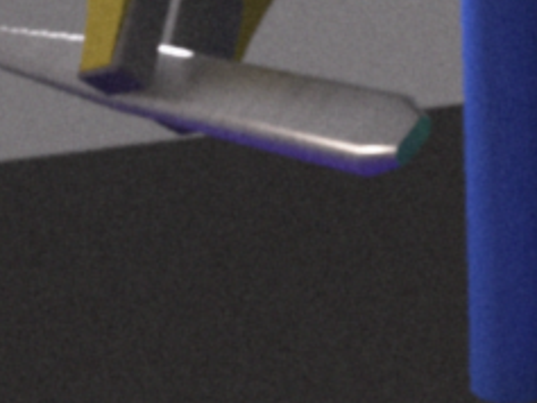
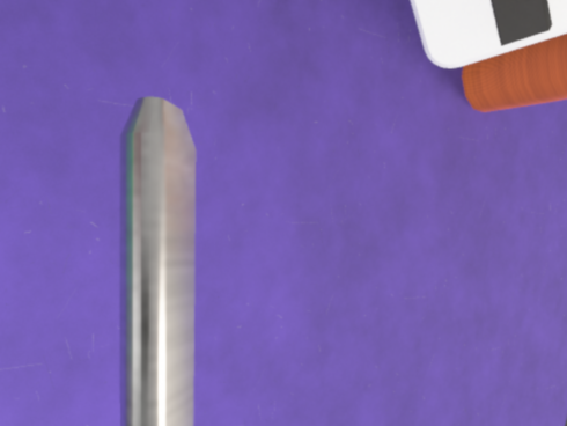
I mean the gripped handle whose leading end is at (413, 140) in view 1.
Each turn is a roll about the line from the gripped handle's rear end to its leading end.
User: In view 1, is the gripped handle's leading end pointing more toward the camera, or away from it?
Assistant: Toward

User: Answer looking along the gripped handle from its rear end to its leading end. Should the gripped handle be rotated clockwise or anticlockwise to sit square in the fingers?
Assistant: Clockwise

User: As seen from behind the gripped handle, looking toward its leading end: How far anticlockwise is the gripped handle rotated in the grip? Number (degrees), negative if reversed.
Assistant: +22
